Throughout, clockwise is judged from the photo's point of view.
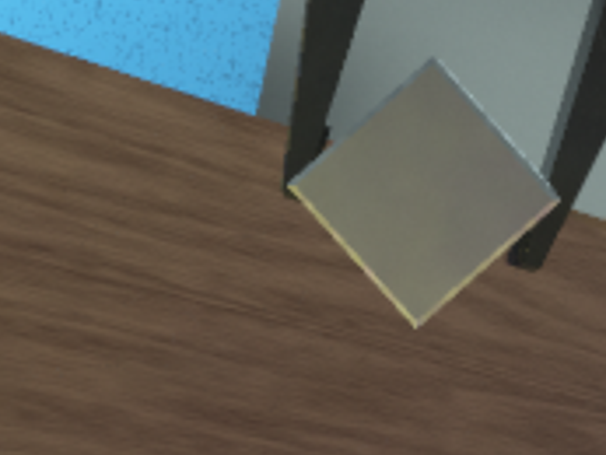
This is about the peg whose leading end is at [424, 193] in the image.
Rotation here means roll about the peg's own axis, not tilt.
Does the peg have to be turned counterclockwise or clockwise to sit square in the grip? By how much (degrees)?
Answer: Counterclockwise, 31 deg

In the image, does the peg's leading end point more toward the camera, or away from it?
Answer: Toward

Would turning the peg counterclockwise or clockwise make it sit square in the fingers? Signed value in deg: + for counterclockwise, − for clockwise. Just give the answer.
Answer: 31
